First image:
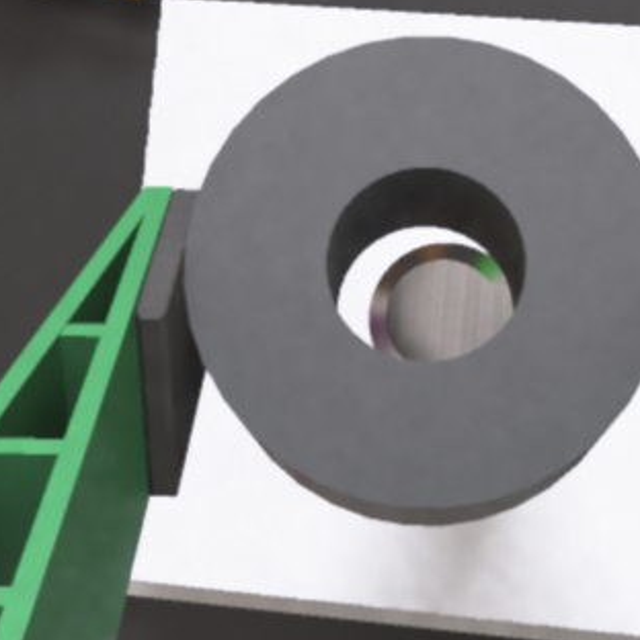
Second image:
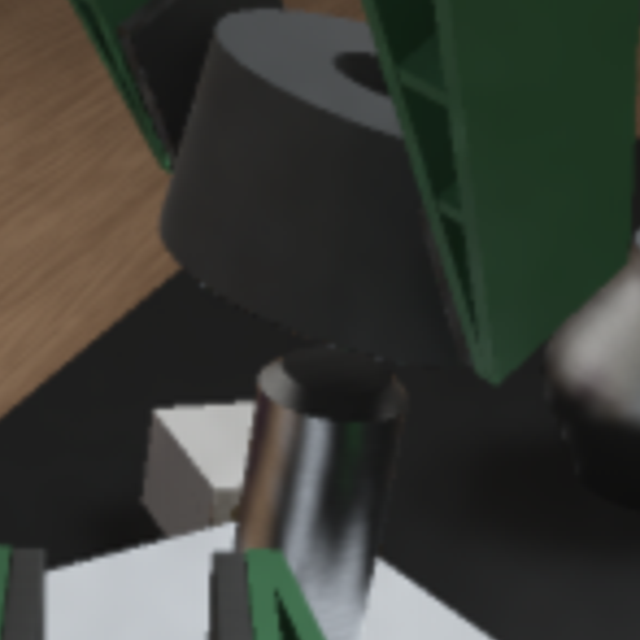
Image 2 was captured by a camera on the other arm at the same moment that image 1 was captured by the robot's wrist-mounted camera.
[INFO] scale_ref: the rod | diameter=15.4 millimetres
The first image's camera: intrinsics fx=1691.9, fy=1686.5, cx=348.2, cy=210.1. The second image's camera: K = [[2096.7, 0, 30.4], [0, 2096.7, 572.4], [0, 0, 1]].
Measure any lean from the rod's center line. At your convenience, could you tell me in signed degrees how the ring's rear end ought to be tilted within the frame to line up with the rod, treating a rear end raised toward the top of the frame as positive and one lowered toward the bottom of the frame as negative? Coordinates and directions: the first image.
-8°
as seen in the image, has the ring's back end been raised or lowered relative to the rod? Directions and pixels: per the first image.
it's been raised.
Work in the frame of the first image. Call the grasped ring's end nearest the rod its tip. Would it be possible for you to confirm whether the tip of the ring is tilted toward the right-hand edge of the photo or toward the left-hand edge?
It is tilted toward the left-hand edge.
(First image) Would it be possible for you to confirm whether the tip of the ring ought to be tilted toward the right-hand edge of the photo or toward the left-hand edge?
It ought to be tilted toward the right-hand edge.
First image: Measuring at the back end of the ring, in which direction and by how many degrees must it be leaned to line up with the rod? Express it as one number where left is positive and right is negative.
+5°
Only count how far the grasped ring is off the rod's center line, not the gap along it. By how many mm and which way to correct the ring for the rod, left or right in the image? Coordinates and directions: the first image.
1 mm right
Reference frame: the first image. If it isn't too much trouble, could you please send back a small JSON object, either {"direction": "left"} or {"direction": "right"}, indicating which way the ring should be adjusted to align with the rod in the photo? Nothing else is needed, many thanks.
{"direction": "right"}
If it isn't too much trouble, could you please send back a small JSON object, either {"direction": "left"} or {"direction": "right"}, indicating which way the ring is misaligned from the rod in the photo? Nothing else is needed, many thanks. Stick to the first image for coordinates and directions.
{"direction": "left"}
